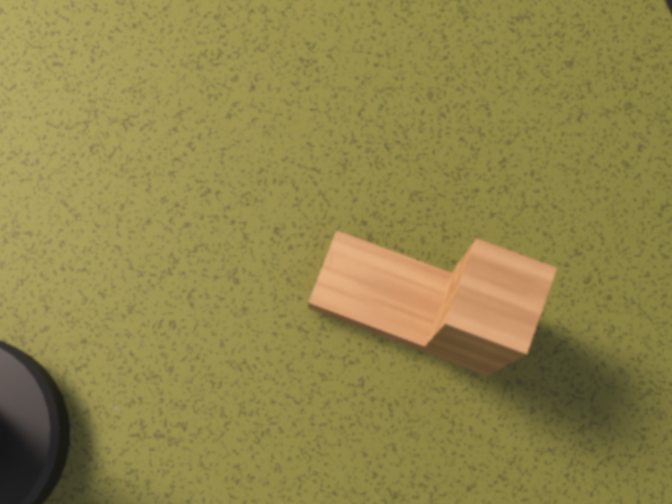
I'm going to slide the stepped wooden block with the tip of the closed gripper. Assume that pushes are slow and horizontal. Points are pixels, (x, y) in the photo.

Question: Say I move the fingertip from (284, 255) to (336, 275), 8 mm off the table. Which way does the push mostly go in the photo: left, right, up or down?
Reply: right

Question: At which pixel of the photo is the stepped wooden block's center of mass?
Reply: (455, 307)

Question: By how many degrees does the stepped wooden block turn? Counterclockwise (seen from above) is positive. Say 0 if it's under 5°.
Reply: 0
